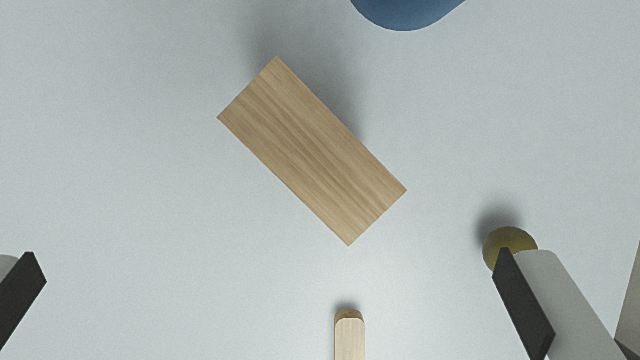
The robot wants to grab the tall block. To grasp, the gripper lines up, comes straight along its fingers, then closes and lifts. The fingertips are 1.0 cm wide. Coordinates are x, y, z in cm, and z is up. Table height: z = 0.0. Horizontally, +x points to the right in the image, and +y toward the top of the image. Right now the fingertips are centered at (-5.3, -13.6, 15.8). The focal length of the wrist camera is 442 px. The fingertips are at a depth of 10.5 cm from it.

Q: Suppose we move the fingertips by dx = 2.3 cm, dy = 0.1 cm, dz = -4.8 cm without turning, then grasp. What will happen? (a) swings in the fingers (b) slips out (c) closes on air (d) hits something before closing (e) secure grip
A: b
